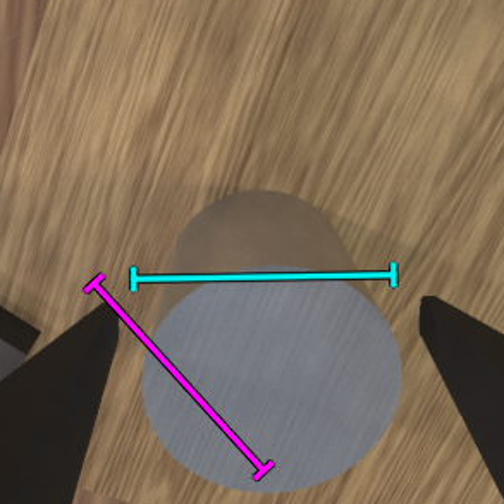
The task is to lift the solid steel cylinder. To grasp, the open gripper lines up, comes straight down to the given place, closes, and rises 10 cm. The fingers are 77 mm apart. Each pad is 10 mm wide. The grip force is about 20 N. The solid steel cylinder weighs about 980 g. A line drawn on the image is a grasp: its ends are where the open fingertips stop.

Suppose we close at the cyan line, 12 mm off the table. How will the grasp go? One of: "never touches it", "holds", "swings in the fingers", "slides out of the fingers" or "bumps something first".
holds
